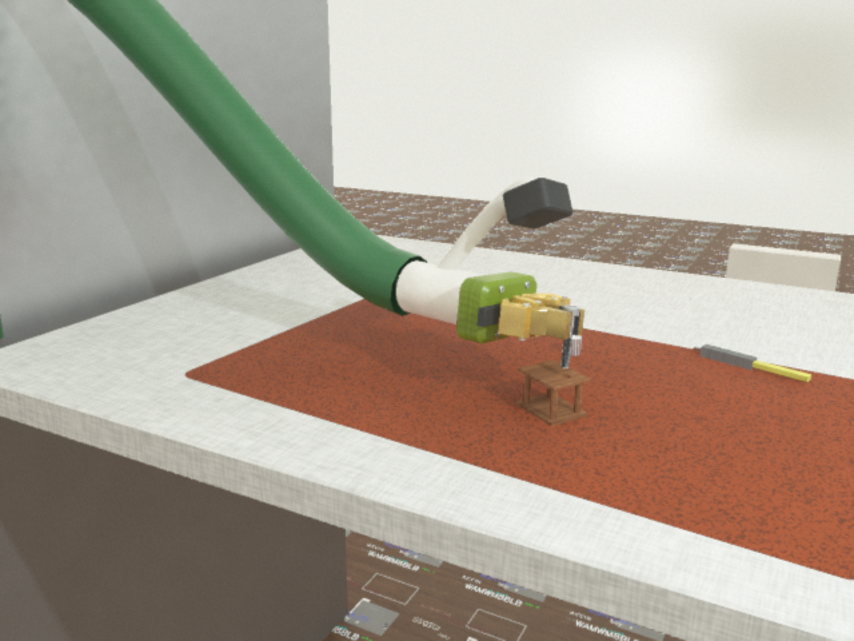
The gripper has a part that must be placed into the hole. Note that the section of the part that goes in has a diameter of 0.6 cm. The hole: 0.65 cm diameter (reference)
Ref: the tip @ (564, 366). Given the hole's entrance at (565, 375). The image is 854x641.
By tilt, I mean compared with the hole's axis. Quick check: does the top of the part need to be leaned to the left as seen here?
Yes.
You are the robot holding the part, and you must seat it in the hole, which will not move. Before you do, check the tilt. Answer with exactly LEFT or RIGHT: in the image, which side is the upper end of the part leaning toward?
RIGHT
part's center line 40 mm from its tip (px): (571, 311)
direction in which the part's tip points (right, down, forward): [-0.08, 0.97, 0.22]
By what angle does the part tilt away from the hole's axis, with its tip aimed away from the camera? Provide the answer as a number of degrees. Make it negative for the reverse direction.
-6
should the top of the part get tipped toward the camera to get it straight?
yes
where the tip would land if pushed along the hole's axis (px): (563, 375)
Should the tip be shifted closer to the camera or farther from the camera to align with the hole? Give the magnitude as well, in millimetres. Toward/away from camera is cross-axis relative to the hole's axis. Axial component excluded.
Can't tell exactly from this view: probably between 4.0 mm closer and 7.0 mm farther. I'd look again from closer, or from another side.
